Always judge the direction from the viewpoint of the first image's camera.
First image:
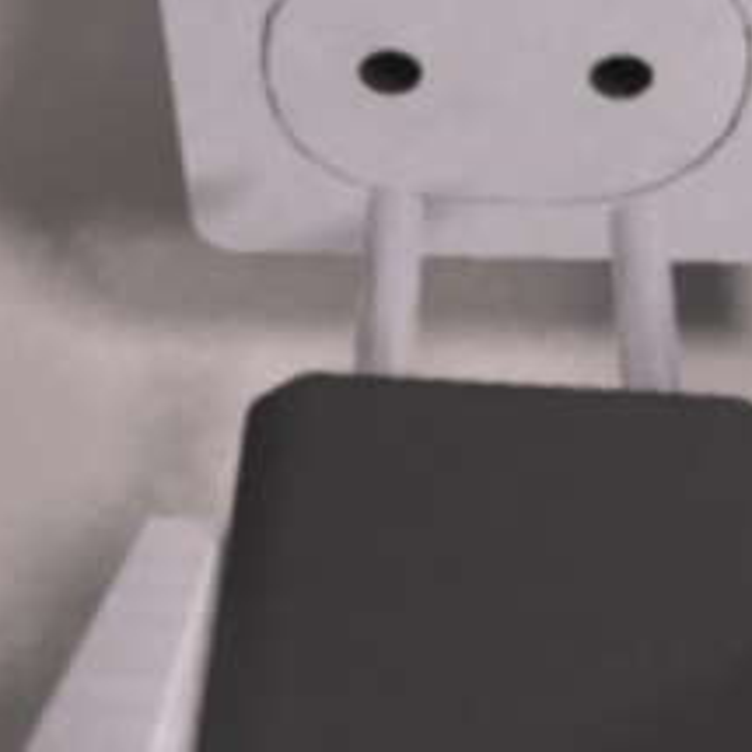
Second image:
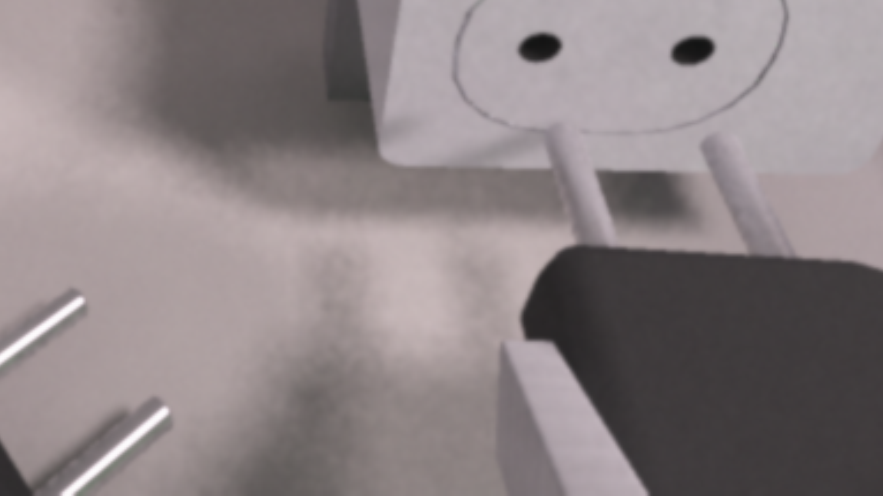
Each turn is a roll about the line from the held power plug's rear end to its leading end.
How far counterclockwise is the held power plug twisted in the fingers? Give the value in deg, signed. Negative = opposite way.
-2
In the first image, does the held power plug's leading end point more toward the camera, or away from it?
away
